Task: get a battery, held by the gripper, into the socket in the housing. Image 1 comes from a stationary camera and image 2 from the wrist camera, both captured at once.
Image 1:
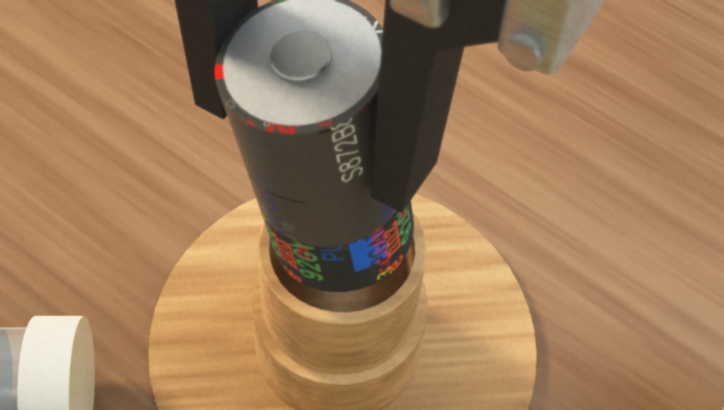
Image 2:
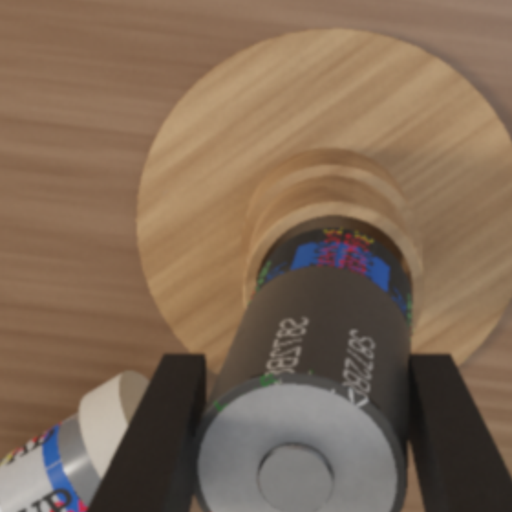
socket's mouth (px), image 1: (342, 247)
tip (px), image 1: (342, 229)
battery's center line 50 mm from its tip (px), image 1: (301, 59)
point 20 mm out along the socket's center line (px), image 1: (344, 188)
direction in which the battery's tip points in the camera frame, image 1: [0.11, 0.51, 0.85]
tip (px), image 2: (333, 301)
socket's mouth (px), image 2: (334, 292)
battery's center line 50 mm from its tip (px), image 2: (296, 475)
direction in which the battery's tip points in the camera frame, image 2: [0.11, -0.24, 0.96]
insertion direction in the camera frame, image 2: [0.00, -0.16, 0.99]
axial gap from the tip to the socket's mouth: 6 mm
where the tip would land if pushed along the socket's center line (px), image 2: (332, 290)
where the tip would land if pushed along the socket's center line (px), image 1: (342, 245)
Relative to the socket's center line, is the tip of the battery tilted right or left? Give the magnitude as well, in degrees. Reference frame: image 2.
right, 7°
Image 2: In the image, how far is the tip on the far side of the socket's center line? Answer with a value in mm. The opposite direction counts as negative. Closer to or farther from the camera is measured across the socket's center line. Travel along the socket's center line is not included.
0
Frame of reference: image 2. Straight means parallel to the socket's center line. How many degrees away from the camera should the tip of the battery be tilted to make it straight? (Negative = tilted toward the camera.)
4°
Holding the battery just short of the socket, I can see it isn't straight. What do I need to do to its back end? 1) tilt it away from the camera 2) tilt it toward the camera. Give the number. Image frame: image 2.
2
